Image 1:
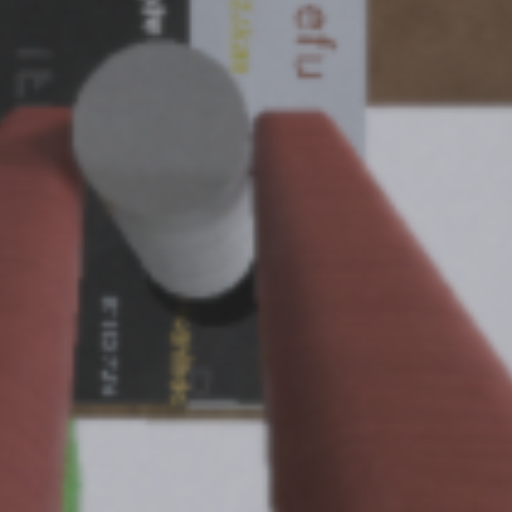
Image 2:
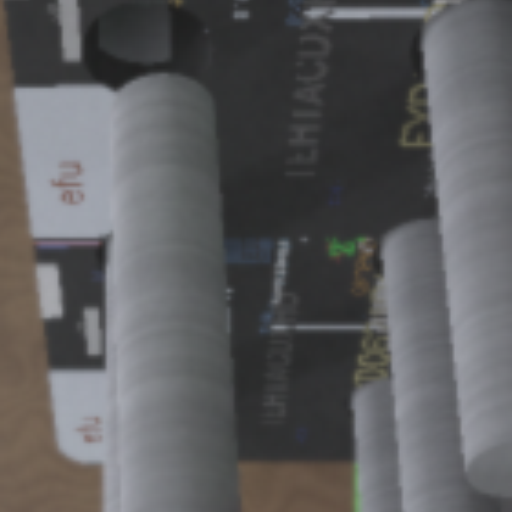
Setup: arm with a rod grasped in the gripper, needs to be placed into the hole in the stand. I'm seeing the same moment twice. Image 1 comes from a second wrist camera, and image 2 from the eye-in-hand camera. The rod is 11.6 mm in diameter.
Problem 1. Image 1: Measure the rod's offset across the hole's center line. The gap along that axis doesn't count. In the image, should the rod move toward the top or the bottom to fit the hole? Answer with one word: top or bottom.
bottom
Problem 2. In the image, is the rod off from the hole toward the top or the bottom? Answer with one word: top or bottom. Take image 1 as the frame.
top
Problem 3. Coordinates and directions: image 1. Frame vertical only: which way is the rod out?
Toward the top
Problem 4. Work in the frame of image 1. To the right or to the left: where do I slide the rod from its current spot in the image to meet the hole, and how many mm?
To the right, 1.6 mm
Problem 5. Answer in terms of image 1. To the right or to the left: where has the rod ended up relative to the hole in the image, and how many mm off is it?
To the left, 1.6 mm
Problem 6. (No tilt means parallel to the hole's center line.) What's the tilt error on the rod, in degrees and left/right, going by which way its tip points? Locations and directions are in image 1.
2° right
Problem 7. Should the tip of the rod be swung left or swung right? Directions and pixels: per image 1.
It should be swung left.
